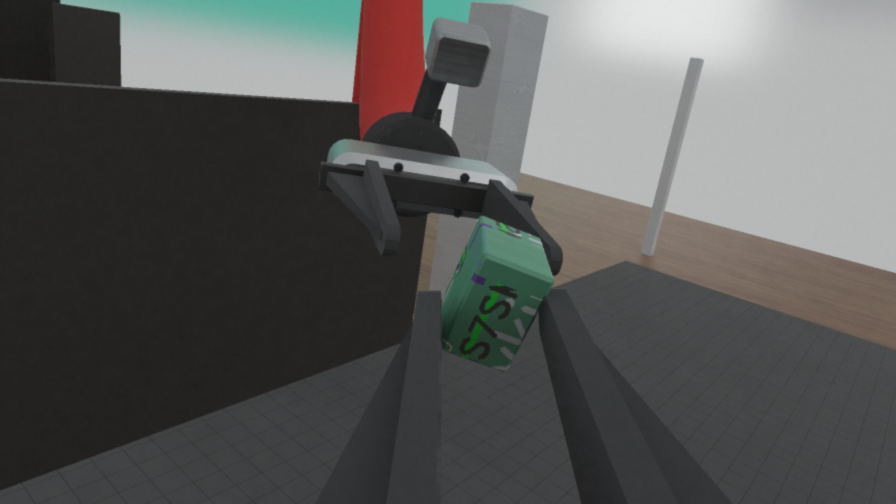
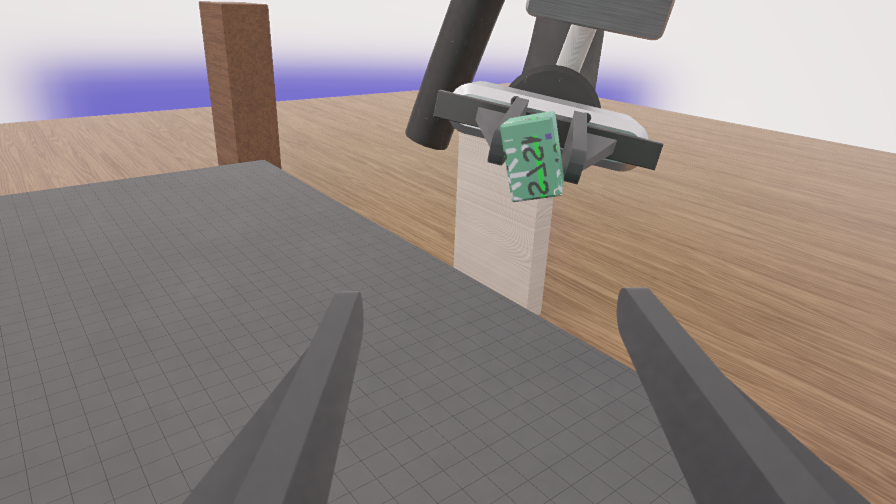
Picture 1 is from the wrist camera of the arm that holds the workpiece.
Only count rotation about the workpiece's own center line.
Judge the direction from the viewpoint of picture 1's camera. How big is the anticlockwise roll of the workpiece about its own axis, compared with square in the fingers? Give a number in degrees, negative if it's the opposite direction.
-23.0
